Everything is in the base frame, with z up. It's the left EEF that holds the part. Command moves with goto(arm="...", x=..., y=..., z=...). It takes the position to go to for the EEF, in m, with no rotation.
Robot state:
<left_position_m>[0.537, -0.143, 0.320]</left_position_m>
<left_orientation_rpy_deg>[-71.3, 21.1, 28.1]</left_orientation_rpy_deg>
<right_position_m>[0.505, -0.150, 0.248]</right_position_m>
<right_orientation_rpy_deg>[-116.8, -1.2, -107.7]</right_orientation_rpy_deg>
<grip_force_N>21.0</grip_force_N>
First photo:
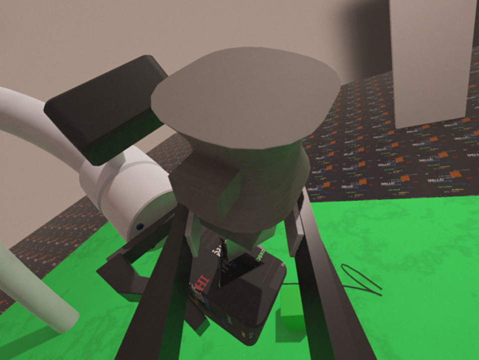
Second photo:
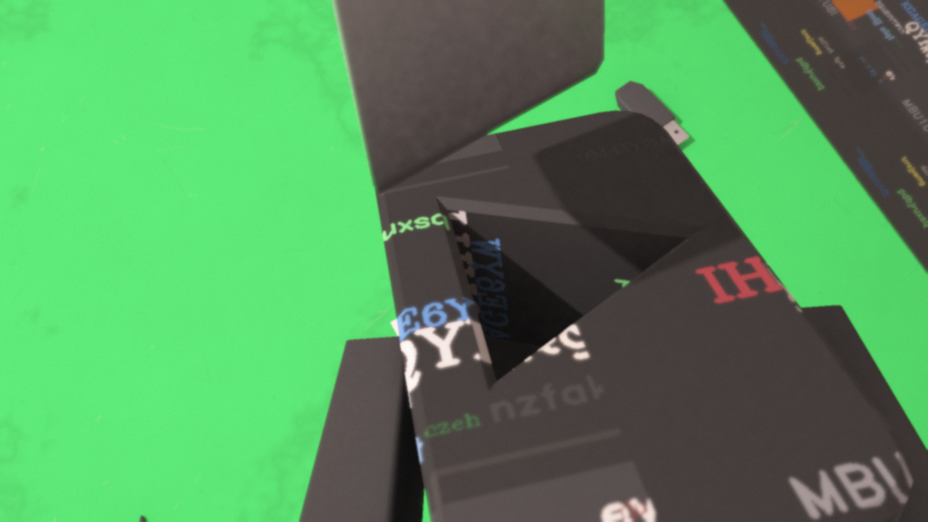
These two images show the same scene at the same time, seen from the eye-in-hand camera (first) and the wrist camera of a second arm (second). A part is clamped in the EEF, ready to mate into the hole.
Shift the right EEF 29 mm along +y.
goto(arm="right", x=0.505, y=-0.121, z=0.248)
